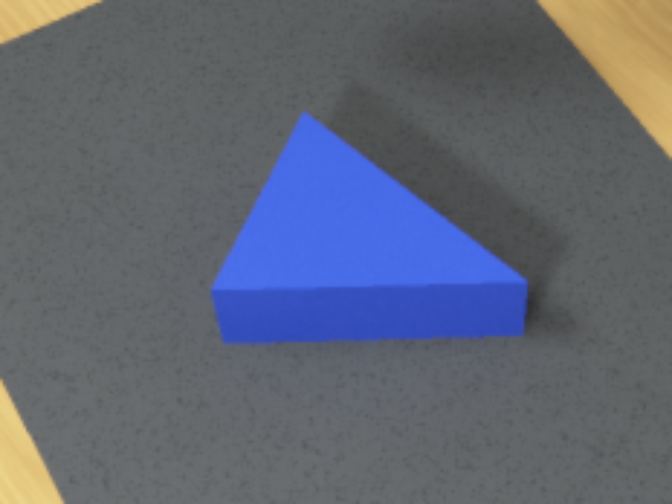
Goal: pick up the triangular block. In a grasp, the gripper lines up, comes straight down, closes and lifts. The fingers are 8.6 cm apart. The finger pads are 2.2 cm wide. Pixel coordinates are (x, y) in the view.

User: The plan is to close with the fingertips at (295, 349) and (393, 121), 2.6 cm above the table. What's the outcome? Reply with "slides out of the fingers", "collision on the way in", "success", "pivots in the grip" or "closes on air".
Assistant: success
